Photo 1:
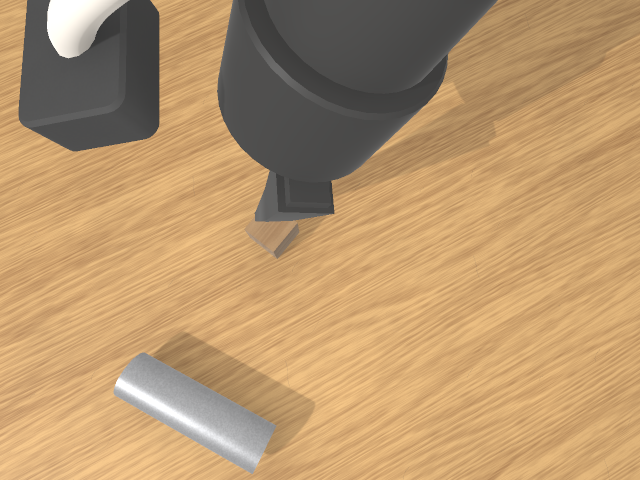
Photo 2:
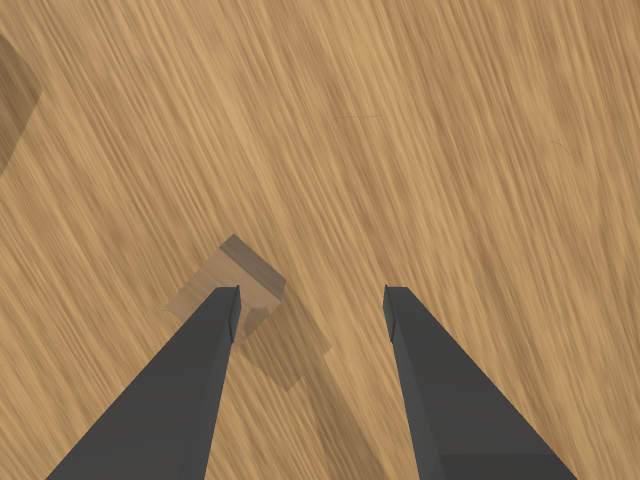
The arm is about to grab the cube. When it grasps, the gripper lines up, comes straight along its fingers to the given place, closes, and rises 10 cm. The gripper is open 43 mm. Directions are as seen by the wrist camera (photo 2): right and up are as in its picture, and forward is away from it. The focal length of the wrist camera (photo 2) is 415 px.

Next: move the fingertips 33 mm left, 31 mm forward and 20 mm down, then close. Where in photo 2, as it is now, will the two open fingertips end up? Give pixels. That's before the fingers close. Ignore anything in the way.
(167, 339) and (283, 338)

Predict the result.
A finger catches its edge, and pushes it aside.

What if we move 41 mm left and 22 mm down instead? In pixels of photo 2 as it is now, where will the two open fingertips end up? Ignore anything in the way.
(102, 370) and (246, 369)

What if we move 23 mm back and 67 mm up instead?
(222, 32) and (398, 34)

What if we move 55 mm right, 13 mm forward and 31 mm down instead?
(413, 384) and (541, 383)

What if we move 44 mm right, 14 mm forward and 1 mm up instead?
(379, 288) and (507, 288)
